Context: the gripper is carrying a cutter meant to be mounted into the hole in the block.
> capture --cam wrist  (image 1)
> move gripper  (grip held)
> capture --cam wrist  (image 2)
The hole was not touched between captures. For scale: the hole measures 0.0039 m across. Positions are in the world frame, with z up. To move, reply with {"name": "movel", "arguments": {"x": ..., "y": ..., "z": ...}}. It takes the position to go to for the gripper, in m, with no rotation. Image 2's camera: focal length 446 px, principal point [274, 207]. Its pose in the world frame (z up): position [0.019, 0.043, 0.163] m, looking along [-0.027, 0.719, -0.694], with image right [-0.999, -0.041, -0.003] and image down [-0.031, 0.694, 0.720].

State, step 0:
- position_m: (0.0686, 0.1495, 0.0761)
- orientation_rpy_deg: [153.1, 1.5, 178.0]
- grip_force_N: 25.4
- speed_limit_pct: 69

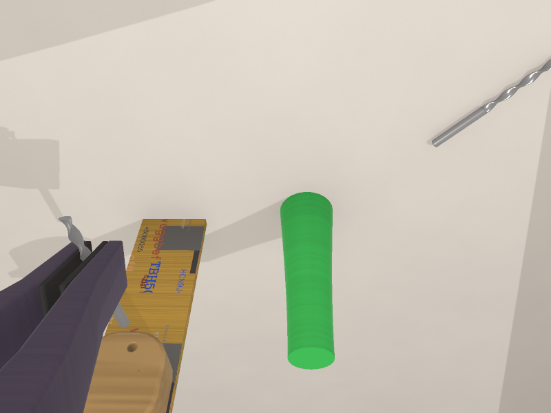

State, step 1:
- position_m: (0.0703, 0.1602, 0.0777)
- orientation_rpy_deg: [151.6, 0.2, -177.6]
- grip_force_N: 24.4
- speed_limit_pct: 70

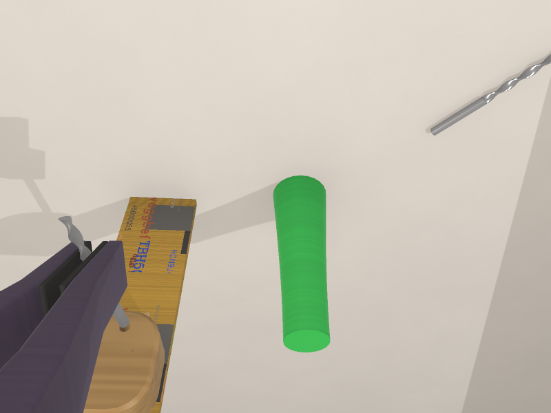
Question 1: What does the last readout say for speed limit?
70%

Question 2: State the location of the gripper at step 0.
(0.0686, 0.1495, 0.0761)

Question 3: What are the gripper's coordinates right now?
(0.0703, 0.1602, 0.0777)

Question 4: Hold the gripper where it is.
{"name": "movel", "arguments": {"x": 0.0703, "y": 0.1602, "z": 0.0777}}
